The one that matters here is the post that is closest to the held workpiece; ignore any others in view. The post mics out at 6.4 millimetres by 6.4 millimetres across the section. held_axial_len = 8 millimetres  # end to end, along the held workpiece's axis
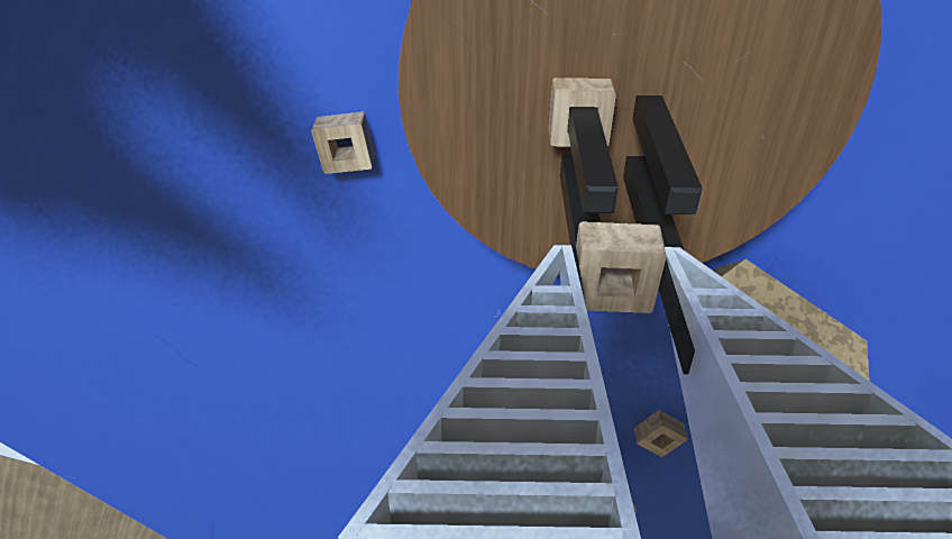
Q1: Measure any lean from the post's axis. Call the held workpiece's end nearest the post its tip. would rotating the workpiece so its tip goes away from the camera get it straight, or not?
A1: yes
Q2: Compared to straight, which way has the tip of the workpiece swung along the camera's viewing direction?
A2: Toward the camera
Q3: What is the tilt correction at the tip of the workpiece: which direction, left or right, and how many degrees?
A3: Left, 3°
